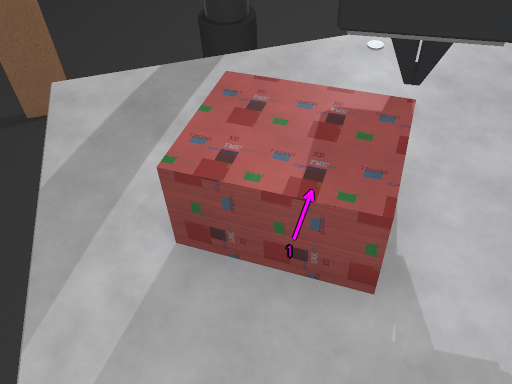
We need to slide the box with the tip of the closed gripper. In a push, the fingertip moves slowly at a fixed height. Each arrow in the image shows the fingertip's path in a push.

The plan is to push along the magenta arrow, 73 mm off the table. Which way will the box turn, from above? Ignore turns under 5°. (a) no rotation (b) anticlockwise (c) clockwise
b
